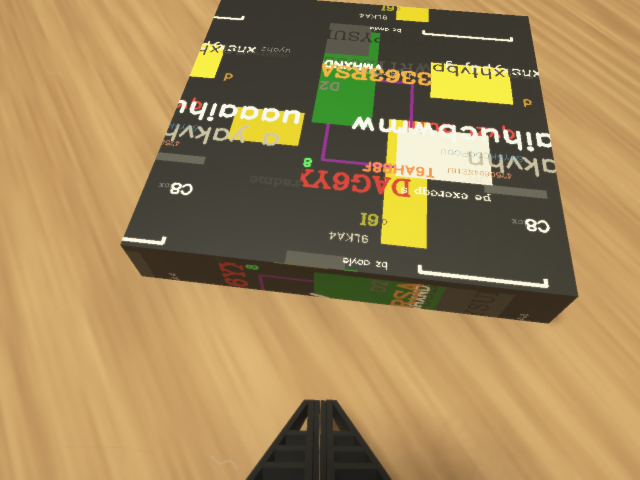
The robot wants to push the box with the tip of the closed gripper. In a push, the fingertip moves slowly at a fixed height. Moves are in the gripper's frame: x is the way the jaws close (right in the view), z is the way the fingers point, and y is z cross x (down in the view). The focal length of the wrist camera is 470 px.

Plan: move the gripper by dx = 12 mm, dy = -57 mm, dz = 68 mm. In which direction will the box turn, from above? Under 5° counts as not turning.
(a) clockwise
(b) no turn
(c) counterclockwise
b
